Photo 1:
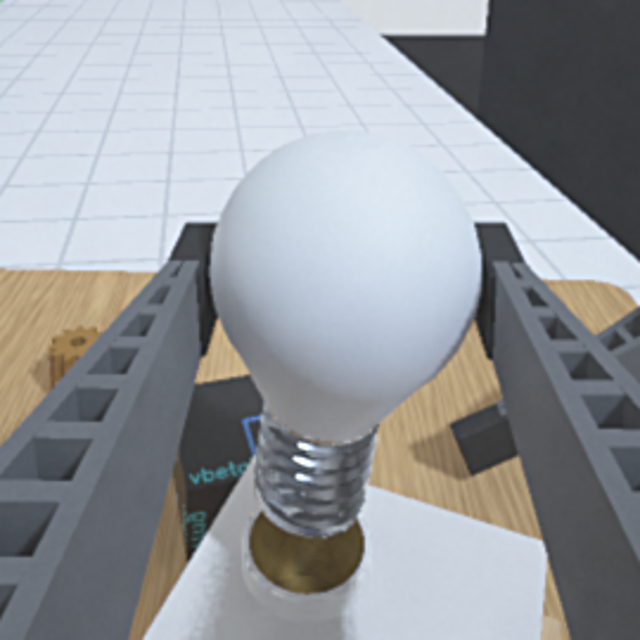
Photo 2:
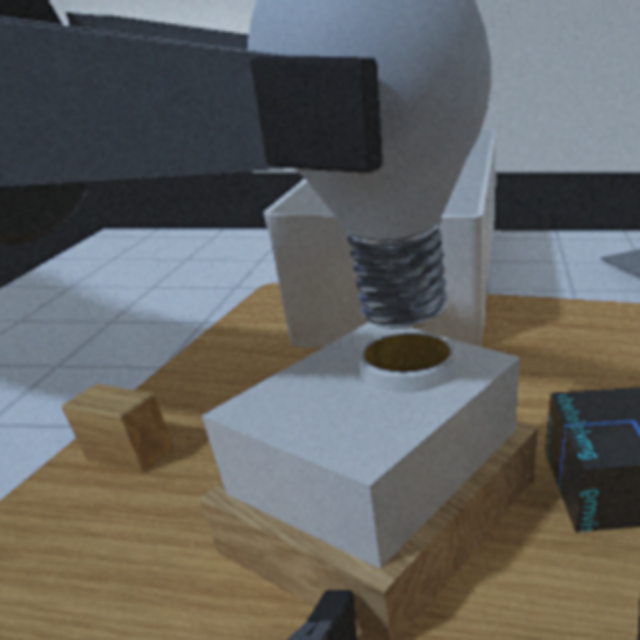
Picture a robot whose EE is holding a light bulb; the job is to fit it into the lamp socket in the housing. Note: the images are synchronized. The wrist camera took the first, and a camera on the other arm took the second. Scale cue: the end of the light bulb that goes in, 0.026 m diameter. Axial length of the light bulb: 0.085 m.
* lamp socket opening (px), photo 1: (307,539)
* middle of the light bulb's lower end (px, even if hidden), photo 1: (308,489)
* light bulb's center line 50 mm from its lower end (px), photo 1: (339,298)
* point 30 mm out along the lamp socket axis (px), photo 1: (310,429)
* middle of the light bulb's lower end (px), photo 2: (404,309)
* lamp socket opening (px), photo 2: (407,351)
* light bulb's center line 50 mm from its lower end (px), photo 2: (378,117)
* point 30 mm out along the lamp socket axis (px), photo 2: (400,253)
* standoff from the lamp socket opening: 14 mm
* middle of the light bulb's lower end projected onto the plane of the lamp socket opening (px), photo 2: (407,352)
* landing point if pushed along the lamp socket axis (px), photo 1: (307,538)

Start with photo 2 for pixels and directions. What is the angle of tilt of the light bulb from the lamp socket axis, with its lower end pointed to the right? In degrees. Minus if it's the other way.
+3

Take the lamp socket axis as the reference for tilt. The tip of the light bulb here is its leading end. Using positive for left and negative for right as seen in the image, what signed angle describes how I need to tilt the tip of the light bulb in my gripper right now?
3°

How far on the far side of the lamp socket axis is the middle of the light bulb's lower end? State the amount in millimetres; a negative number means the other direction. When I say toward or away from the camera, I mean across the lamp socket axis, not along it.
0

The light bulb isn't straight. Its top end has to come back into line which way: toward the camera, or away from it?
away

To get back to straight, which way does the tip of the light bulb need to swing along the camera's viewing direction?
Toward the camera

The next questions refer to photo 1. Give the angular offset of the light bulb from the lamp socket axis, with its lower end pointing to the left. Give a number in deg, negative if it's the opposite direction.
+6
